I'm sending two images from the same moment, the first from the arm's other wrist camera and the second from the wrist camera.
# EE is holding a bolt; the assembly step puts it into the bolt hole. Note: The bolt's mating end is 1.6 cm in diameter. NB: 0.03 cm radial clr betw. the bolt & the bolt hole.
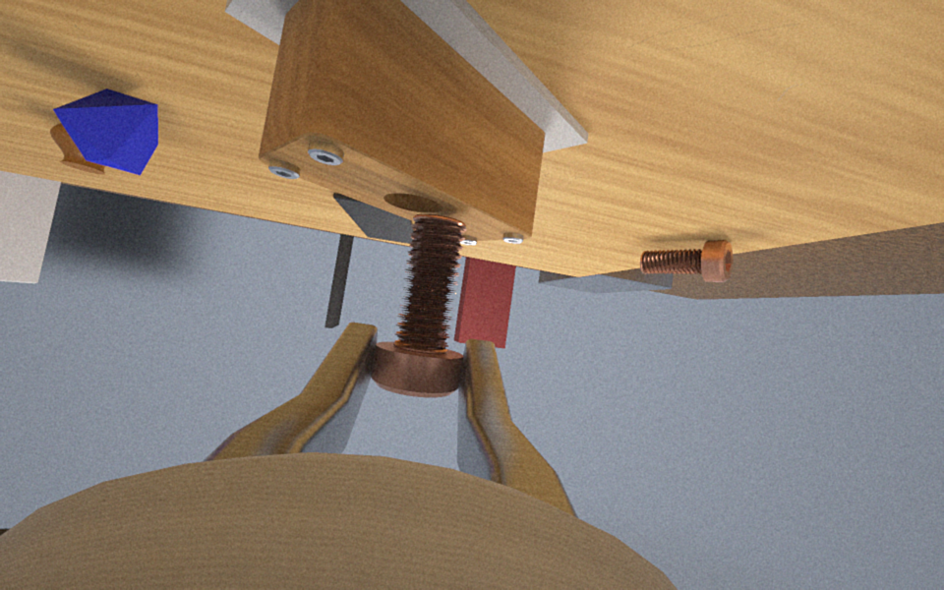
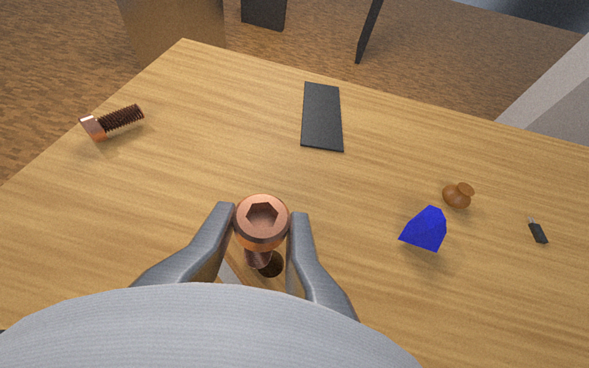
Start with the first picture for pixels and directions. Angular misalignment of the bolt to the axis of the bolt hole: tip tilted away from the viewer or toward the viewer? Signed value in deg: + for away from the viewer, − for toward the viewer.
-3
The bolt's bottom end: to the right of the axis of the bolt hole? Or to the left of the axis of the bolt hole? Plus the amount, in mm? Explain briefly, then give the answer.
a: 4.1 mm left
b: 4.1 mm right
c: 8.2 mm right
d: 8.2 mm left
Tip at [440, 220], bolt hole at [413, 203]
Gap along the axis ≈ 2.9 mm
Pushed straight in, it lands at [441, 210]
Its miss has a component of 29.1 px to the right
Scale that way ≈ 3.57 px/mm
Offset = 29.1 / 3.57 = 8.2 mm
=> c
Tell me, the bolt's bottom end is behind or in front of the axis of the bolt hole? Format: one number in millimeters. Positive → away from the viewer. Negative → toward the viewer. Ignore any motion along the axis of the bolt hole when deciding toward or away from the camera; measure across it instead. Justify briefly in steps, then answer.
The first picture: tip at [440, 220], bolt hole at [413, 203]
The second picture: tip at [257, 255], bolt hole at [270, 263]
Let g be the gap along the axis, d the offset away from the first picture's camera, and s the offset to the right in the first picture
s ≈ 8.2 mm
In the first picture it looks 3.2 mm out along the axis: 0.96 g + 0.27 d - 0.01 s = 3.2
In the second picture it looks 2.2 mm out along the axis: 0.29 g + 0.95 d - 0.06 s = 2.2
Solving: g = 2.9 mm, d = 2.0 mm
=> 2.0
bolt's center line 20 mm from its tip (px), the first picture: [429, 289]
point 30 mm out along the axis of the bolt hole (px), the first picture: [396, 310]
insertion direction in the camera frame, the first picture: [0.14, -0.99, 0.07]
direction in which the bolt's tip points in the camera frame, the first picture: [0.15, -0.99, 0.03]
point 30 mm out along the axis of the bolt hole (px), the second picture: [274, 244]
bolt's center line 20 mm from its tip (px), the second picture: [259, 241]
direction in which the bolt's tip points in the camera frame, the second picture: [-0.15, 0.61, 0.78]
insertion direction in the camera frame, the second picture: [-0.14, 0.58, 0.80]
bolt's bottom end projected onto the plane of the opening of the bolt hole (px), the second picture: [257, 257]
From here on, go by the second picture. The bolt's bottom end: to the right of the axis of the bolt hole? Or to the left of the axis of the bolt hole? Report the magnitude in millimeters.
left, 8.1 mm
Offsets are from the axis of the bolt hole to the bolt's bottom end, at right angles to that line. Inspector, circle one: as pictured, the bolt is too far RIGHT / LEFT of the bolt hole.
Left
